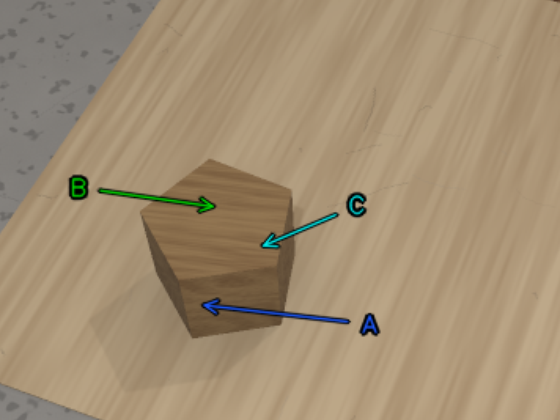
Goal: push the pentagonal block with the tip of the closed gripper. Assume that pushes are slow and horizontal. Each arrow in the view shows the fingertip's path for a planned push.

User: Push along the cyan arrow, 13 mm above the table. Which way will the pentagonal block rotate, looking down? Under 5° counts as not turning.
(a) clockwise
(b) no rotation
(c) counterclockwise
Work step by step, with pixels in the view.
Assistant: The push goes from (336, 214) to (263, 245).
In the view, it goes mostly left.
The center of mass is at (224, 252). Projected to the push's height, it's at (226, 262).
The push's line passes through the center of mass.
Pushing left, through the center of mass, slides it with almost no turn.
Answer: b
